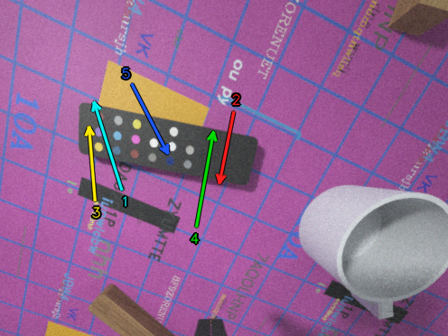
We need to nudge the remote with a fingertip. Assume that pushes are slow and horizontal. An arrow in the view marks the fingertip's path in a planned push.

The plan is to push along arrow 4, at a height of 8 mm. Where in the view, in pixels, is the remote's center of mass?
[169, 146]

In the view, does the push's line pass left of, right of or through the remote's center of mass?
Right of it

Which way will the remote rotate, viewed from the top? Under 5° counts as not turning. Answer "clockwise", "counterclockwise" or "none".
counterclockwise
